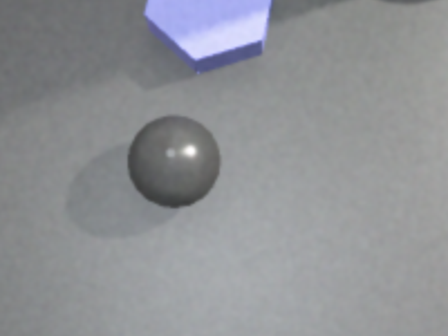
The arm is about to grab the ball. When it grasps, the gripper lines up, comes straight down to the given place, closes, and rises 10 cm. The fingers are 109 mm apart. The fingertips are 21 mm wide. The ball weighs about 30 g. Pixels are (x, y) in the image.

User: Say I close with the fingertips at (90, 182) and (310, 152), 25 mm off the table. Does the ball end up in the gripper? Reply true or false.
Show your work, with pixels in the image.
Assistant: Way in: clear.
The fingers overlap it by 21 mm from their tips.
Width at the pads: 44 mm
Once gripped, the pads press on it about 10° from head-on.
Weight: about 30 g
Center of mass: (174, 161), 5 mm horizontally from the middle of where it's gripped
The pads can hold that.
Answer: true
